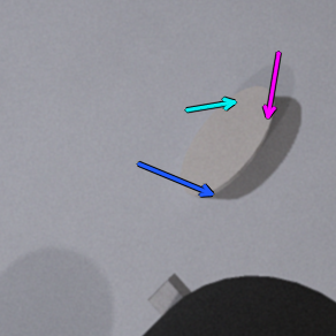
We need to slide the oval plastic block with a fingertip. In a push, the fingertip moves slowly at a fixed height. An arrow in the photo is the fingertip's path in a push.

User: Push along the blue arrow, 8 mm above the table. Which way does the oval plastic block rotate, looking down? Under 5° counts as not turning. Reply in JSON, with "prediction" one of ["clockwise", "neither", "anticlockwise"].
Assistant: {"prediction": "anticlockwise"}
